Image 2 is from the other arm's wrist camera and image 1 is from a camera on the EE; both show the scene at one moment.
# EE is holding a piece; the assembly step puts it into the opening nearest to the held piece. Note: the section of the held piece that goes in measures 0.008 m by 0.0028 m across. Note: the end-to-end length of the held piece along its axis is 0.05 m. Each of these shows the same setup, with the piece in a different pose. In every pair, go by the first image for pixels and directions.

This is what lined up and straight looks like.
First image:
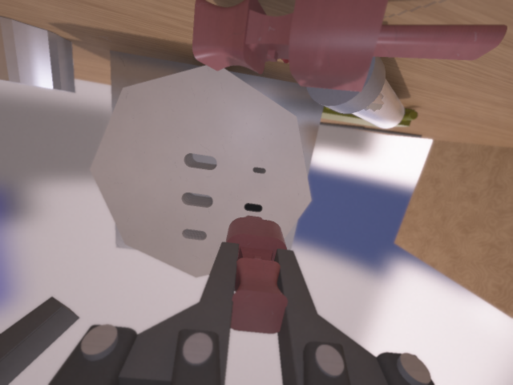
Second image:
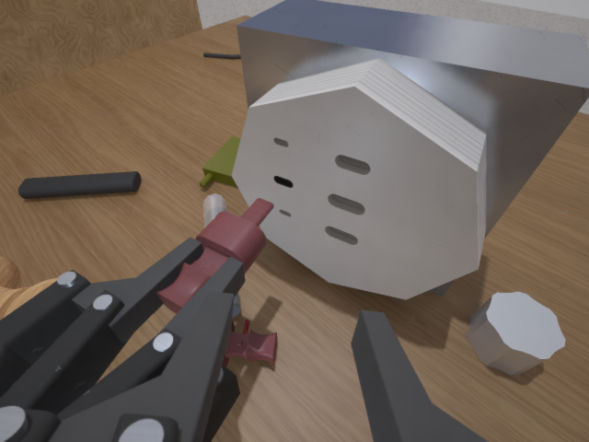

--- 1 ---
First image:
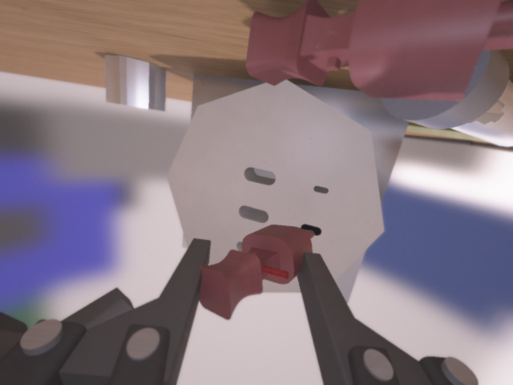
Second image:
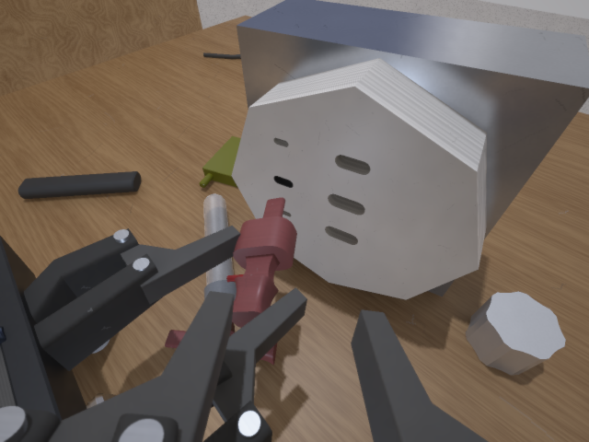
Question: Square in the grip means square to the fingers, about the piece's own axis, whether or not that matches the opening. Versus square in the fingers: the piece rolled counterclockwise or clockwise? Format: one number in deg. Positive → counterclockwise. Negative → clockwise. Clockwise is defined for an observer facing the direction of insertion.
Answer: 18
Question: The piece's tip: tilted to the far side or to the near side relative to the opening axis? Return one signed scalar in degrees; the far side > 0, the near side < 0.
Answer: 1
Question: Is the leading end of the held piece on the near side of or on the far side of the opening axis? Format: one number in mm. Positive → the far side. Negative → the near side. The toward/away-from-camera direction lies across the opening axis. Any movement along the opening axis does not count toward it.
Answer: -2.1
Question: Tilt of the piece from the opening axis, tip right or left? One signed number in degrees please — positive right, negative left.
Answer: 22
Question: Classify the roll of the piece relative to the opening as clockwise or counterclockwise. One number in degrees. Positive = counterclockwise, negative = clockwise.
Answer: 18

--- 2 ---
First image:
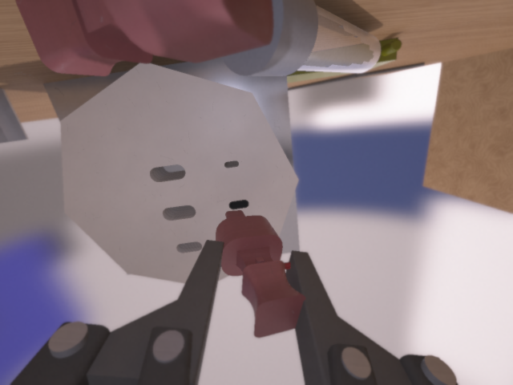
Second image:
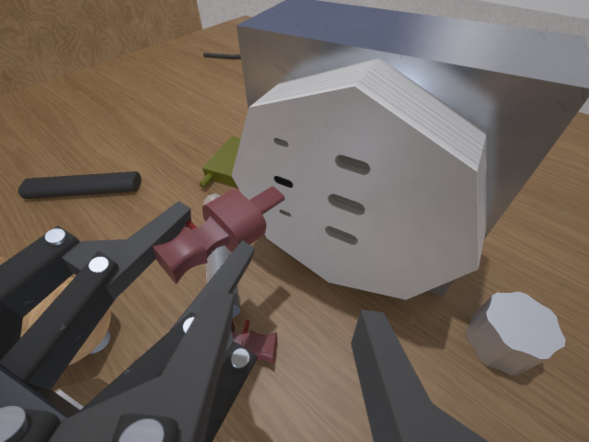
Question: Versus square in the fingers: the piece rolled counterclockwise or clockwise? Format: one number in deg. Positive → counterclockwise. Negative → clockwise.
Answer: 5
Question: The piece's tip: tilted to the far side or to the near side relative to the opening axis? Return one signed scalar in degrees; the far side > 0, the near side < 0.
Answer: 0
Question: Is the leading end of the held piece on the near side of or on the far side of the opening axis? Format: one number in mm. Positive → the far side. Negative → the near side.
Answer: 1.0
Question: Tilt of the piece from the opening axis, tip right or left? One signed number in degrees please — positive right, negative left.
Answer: -15
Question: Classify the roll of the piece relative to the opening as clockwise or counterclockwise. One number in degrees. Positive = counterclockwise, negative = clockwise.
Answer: -12

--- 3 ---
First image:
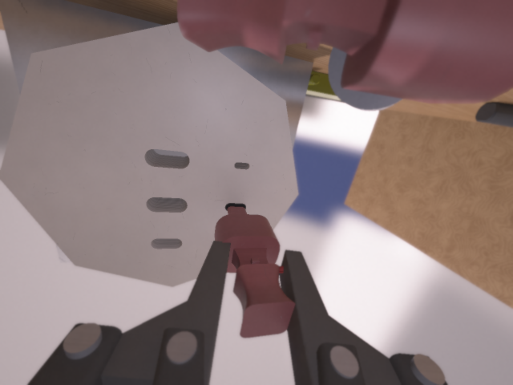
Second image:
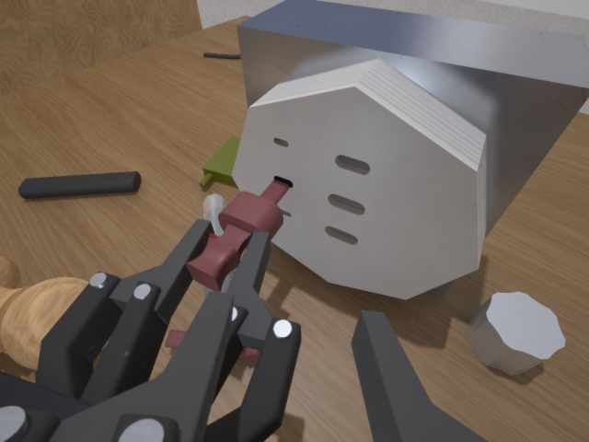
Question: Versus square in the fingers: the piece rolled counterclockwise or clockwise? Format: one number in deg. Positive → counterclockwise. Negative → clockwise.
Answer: -1
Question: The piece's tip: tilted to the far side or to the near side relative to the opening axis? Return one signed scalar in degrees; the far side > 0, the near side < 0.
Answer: 0
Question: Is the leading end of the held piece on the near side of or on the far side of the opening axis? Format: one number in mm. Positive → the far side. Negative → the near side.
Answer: 0.0
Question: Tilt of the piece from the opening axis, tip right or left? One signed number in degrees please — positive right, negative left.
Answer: 1
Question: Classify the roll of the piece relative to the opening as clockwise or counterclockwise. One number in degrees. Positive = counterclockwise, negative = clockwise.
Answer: 0

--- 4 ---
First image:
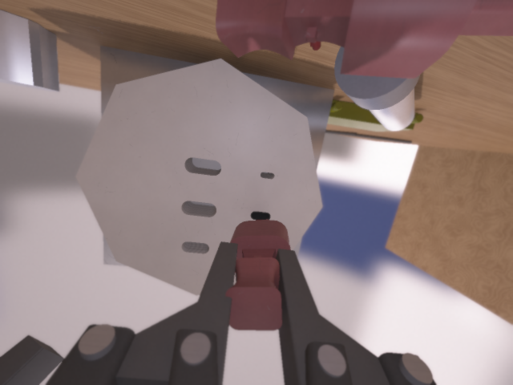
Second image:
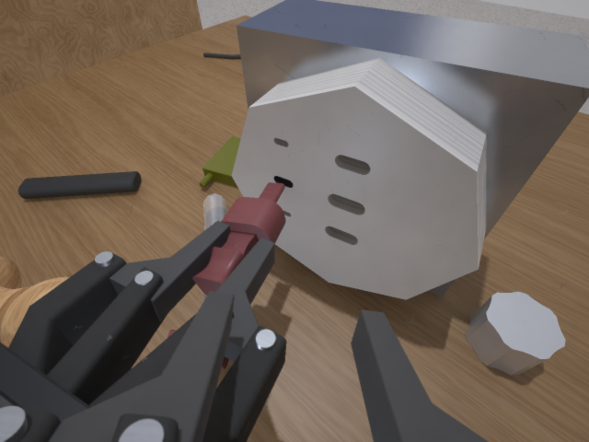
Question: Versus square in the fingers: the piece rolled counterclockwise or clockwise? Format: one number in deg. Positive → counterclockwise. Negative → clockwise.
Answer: 12
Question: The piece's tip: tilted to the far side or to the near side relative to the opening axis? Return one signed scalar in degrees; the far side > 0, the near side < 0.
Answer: 3
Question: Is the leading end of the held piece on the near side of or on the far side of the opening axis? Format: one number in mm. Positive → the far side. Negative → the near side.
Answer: 1.4
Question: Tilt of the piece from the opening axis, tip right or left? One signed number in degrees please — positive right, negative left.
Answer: 8
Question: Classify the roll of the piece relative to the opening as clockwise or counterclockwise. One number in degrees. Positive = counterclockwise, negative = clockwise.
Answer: 12
